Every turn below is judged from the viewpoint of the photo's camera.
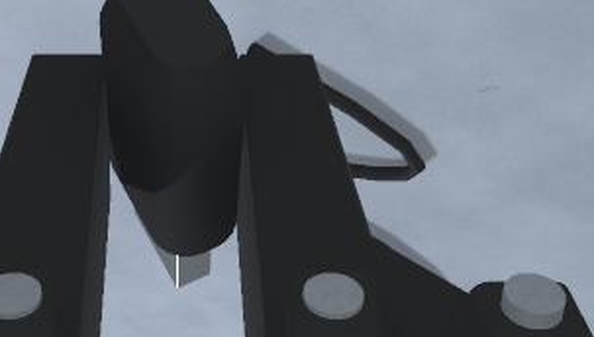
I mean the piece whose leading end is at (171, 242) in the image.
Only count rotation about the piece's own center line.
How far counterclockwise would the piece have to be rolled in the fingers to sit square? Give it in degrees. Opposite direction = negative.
-27
